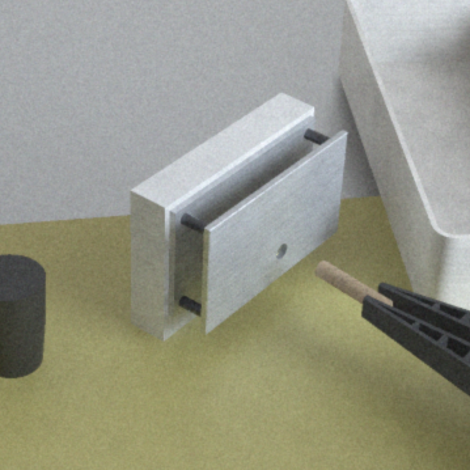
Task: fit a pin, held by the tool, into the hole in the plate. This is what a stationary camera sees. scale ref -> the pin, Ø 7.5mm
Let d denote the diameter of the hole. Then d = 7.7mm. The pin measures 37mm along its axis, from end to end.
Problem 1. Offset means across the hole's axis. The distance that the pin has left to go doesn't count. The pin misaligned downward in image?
No
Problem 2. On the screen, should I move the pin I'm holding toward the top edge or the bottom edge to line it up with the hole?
bottom
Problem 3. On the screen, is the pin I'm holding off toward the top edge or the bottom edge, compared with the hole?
top
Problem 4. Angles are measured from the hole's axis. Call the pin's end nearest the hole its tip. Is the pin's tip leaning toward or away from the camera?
It's leaning away from the camera.
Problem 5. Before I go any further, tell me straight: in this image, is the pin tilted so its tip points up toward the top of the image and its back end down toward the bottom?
Yes
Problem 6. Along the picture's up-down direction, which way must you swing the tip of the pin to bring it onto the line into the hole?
Downward
